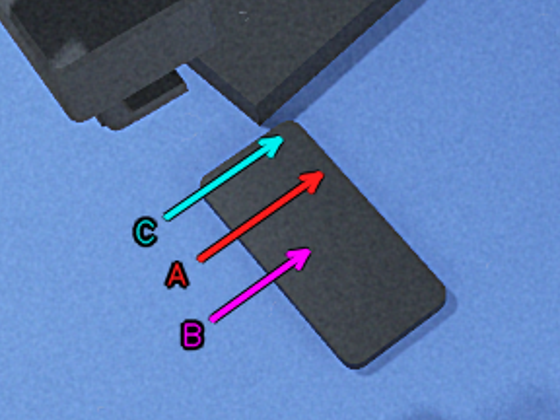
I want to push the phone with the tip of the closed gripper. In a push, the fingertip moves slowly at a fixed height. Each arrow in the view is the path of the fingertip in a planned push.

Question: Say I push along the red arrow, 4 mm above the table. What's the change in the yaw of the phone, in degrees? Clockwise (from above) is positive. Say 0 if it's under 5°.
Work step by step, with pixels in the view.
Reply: The push goes from (200, 258) to (319, 175).
In the view, it goes mostly right.
The center of mass is at (321, 241).
The push's line passes above the center of mass.
Pushing right, above the center of mass, turns it clockwise.
Answer: 43
